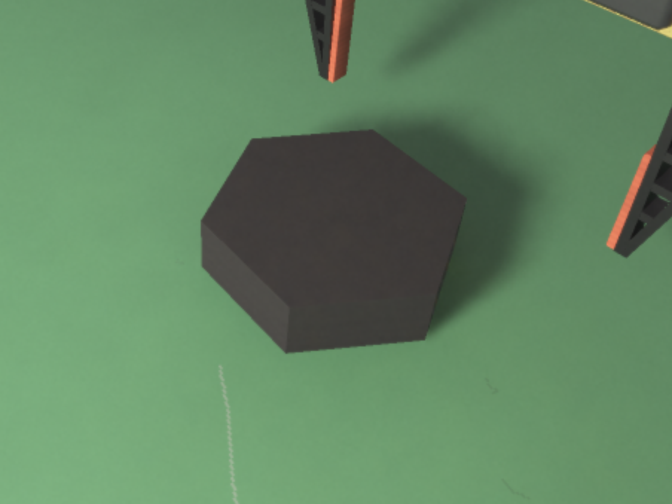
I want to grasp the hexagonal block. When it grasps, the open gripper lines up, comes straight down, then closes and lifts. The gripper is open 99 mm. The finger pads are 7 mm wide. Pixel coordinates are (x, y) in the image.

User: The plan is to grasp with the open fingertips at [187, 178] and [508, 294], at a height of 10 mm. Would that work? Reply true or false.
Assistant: true
